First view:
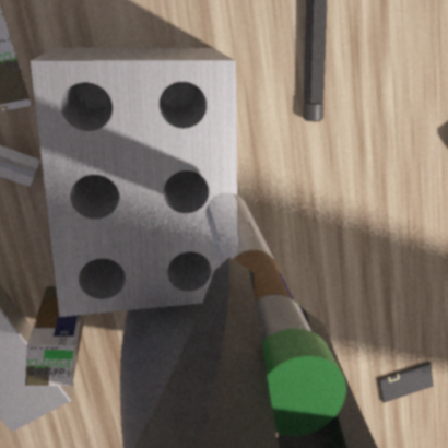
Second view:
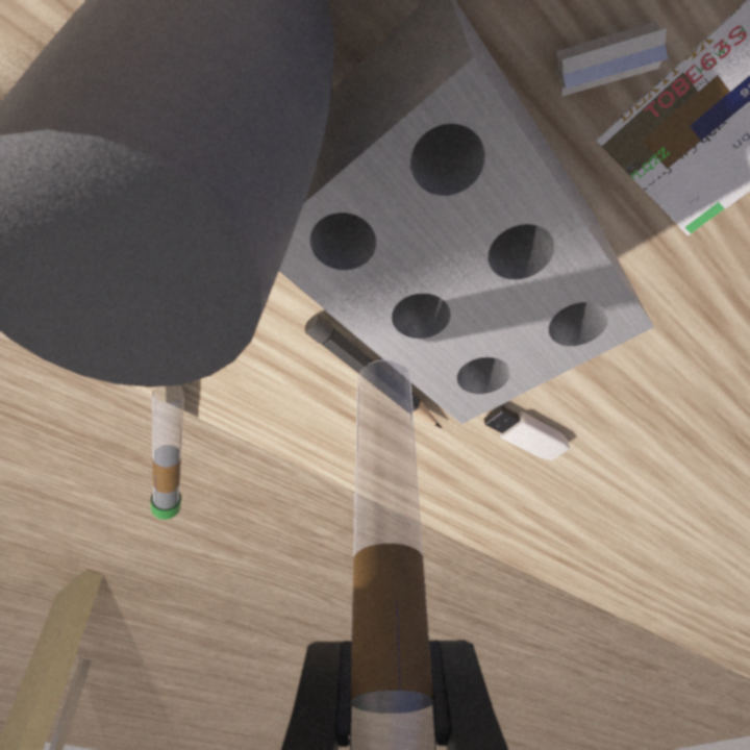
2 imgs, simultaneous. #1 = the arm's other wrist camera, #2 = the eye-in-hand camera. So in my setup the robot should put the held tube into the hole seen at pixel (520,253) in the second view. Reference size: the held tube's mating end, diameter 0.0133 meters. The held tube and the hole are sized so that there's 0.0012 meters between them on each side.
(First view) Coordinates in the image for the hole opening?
(95, 196)

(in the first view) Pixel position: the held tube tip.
(226, 211)

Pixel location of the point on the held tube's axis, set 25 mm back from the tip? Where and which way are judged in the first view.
(237, 239)

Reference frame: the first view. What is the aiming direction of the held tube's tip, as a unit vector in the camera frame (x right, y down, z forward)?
[-0.24, -0.30, 0.92]

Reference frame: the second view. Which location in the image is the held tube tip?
(383, 377)

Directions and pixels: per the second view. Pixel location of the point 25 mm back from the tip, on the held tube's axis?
(385, 458)

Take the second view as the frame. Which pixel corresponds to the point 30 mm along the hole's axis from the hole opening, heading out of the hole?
(548, 337)

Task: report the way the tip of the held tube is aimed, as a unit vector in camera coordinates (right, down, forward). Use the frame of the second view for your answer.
[-0.01, -0.72, 0.70]

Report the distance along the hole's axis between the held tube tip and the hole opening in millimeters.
16.3 mm

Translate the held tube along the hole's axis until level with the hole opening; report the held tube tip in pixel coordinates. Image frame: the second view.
(382, 333)

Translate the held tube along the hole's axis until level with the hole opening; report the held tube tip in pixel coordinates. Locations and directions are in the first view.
(219, 196)

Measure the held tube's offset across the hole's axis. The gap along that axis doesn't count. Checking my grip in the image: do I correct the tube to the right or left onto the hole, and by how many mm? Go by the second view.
Right, 37.3 mm

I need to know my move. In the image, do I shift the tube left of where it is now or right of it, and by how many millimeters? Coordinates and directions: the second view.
Right of it, 37.3 mm

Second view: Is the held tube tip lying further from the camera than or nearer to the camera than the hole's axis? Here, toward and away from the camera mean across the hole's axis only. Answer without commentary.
Further

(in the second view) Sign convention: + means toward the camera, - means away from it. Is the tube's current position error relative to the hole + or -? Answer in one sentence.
The error is -.

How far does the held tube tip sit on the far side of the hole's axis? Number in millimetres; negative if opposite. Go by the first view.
3.6

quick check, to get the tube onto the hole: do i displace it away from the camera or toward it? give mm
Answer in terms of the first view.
toward the camera, 3.6 mm
